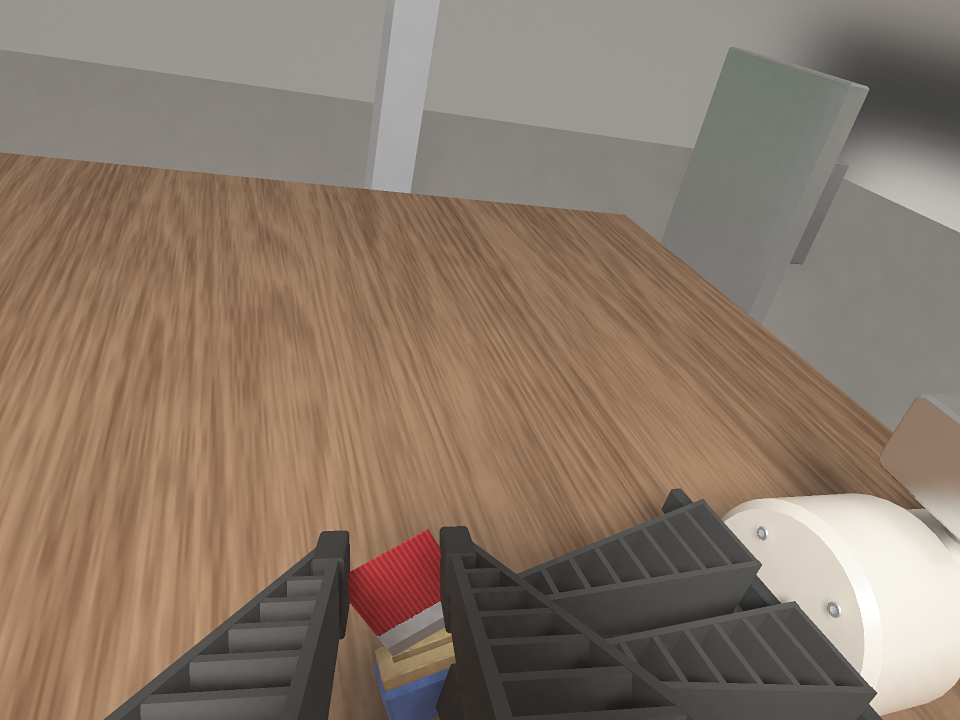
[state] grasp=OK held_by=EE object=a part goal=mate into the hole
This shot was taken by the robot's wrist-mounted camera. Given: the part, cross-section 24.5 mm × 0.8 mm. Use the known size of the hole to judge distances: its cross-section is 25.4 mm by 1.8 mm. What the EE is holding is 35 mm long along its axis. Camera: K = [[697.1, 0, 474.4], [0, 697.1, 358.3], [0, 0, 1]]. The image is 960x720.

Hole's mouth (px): (438,642)
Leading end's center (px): (434,631)
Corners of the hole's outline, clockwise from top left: (391,656), (482,623), (484,629), (393,662)
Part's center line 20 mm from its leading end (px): (405,589)
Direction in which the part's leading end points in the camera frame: [0.32, 0.73, 0.60]
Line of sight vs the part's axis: 36.2°
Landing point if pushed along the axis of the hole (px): (439,647)
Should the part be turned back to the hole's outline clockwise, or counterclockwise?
clockwise
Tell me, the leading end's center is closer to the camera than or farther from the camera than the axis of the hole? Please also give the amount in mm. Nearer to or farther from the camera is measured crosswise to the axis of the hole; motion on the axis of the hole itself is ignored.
1.5 mm closer
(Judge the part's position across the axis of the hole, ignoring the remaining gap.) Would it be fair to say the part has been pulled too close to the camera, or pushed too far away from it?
pulled
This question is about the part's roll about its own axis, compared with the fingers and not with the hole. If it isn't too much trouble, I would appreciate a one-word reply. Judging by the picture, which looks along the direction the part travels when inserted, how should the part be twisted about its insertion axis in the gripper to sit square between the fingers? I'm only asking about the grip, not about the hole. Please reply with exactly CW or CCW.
CW
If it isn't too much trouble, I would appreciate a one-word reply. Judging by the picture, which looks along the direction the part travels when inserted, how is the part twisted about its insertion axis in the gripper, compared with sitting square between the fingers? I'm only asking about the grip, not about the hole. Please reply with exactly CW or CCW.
CCW
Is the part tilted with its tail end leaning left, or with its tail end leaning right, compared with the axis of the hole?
Left
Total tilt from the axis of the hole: 12.3°
